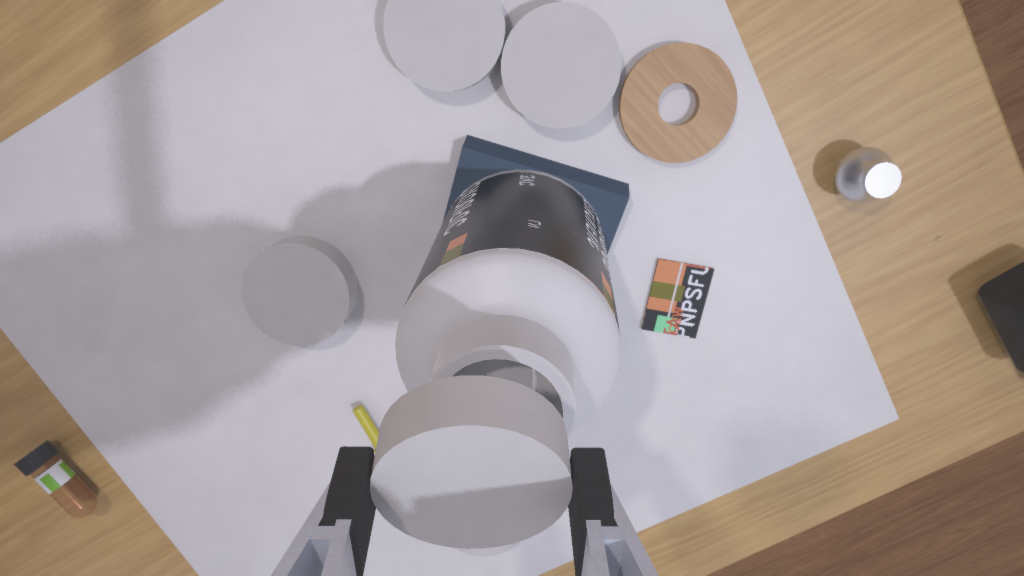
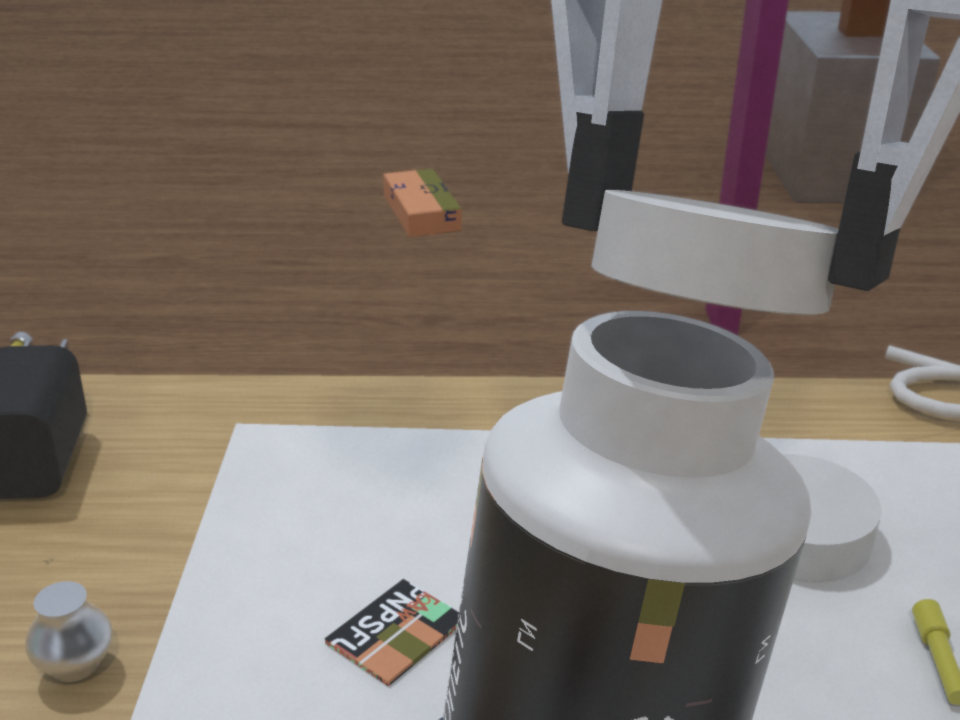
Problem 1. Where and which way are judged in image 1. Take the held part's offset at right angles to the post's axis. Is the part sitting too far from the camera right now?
No
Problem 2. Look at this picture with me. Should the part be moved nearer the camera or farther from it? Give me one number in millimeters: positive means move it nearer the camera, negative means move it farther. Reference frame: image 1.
-2.6 mm
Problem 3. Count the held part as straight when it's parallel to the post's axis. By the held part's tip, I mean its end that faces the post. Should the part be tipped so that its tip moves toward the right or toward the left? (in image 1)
Its tip should move toward the right.
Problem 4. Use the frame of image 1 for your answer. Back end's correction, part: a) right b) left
b
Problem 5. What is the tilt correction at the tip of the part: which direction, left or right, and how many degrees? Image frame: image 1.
Right, 6°
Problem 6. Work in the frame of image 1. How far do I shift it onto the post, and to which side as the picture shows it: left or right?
5.4 mm to the right
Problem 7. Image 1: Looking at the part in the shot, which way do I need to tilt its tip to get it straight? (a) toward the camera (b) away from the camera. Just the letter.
b
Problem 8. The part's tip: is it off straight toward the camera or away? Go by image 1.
Toward, by 11°.
